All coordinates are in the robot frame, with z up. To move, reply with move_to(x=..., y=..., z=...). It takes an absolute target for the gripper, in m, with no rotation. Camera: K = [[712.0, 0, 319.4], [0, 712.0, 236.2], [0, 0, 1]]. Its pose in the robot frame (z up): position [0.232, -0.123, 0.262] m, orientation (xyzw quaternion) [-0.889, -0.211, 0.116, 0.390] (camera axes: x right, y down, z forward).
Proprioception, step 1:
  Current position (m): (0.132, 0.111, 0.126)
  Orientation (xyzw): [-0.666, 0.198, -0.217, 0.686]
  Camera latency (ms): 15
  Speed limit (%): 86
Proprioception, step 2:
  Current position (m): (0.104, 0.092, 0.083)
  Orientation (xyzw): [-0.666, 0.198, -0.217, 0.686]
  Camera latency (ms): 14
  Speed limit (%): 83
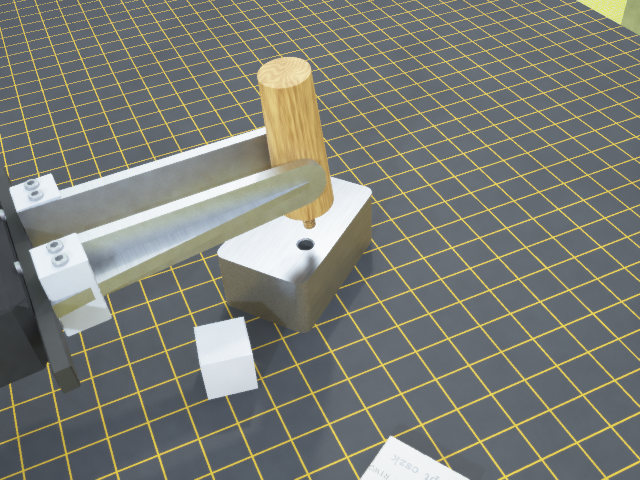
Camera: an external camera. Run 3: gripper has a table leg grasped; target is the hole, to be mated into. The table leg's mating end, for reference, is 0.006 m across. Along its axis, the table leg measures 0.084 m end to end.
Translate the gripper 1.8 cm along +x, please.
move_to(x=0.122, y=0.092, z=0.083)
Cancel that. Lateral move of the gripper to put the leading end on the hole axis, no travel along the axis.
move_to(x=0.103, y=0.089, z=0.083)
